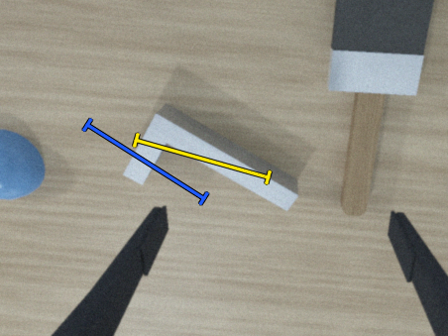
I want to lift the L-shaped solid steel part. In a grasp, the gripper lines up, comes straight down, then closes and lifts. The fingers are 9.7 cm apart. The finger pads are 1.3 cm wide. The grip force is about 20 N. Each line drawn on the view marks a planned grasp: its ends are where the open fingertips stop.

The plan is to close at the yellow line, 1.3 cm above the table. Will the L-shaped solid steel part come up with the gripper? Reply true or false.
false
